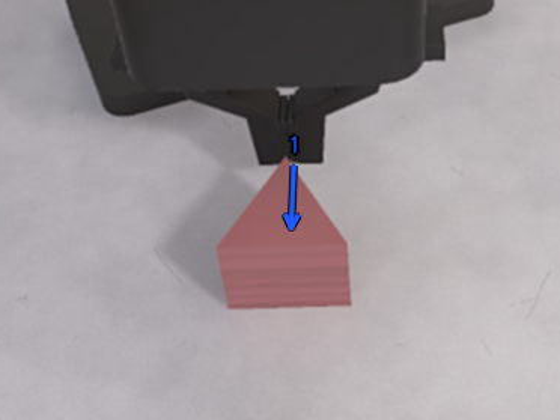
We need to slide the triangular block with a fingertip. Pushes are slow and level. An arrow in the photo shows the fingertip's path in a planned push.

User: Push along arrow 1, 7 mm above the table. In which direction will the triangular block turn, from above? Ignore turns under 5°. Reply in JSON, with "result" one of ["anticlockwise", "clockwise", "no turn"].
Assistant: {"result": "no turn"}
